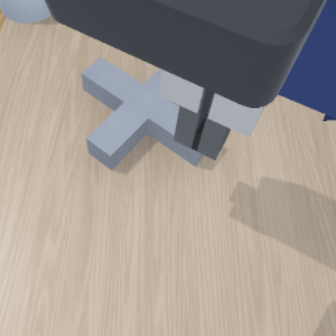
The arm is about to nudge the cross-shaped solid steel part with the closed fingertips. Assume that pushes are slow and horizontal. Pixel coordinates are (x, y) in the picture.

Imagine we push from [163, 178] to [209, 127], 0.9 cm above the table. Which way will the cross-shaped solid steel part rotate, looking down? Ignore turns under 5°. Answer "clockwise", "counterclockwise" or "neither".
counterclockwise
